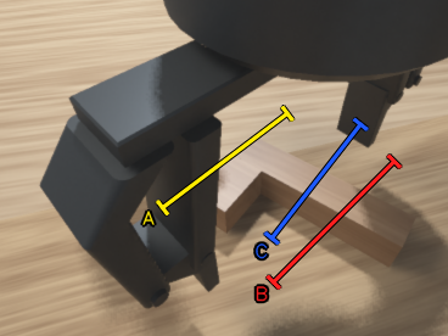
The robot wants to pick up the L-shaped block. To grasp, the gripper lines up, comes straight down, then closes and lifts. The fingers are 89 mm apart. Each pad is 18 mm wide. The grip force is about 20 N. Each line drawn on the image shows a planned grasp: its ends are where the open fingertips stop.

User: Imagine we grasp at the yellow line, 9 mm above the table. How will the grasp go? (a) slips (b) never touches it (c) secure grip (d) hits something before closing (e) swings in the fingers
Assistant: a
